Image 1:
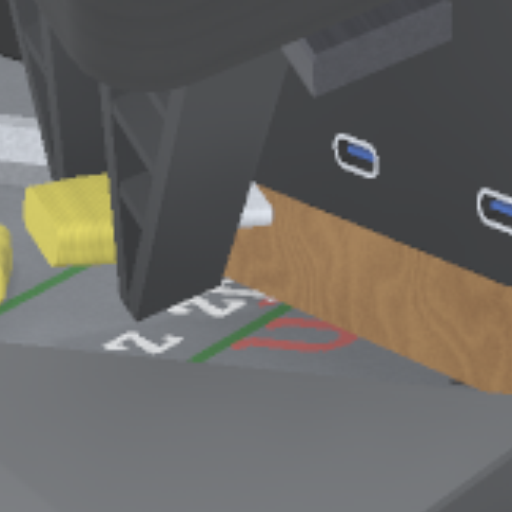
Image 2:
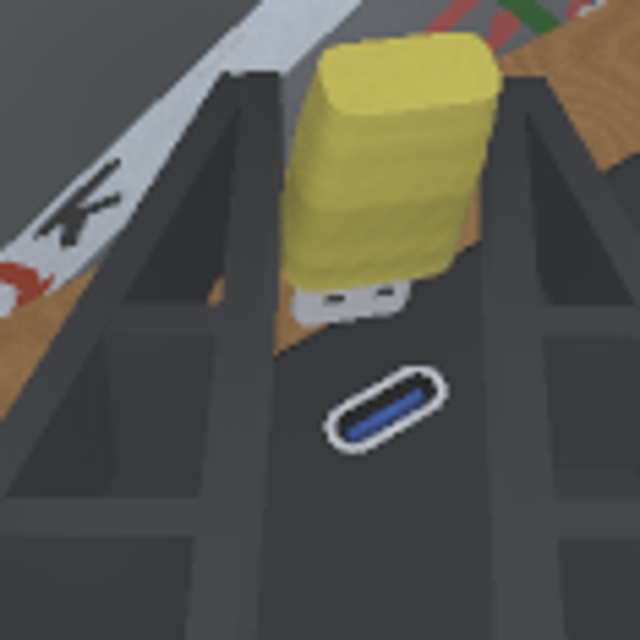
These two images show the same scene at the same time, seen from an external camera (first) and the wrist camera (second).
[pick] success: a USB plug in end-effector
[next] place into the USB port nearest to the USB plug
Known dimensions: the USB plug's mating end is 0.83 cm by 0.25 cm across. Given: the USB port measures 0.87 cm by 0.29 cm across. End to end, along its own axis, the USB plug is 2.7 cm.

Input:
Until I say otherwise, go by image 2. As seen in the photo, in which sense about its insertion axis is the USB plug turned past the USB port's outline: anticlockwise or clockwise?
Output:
clockwise
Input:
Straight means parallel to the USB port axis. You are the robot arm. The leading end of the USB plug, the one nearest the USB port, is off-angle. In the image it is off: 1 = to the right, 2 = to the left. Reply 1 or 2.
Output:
2
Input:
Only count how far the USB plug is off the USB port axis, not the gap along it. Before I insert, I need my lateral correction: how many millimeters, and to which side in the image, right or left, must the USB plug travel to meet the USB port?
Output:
3.2 mm, right
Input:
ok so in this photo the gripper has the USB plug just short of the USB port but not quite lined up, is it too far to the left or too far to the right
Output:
too far to the left
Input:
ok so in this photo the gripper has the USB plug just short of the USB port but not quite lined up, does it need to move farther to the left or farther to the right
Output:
farther to the right
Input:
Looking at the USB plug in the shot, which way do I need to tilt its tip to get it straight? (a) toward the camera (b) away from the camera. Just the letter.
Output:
b
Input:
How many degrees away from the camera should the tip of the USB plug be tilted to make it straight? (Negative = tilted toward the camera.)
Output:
3°
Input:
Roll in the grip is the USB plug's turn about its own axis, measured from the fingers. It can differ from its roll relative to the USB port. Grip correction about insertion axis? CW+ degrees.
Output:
+16°
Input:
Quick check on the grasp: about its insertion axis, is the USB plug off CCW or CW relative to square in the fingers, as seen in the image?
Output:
CCW
